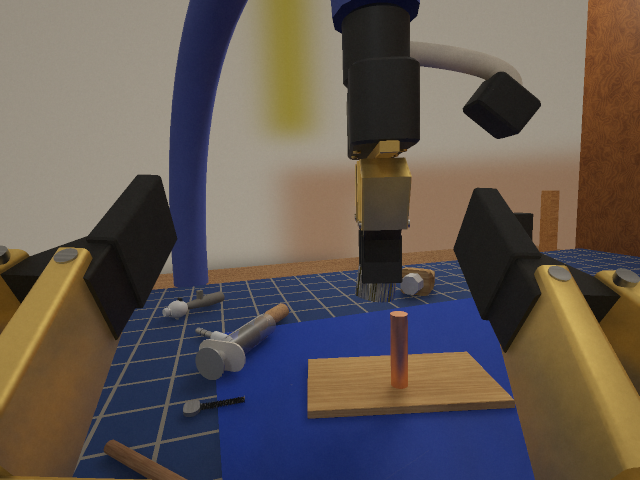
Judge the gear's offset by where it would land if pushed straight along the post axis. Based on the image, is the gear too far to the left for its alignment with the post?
Yes
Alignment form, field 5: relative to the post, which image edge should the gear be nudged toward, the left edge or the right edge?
Right edge
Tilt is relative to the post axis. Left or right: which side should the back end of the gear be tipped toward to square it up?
Left
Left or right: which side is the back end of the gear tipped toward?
Right
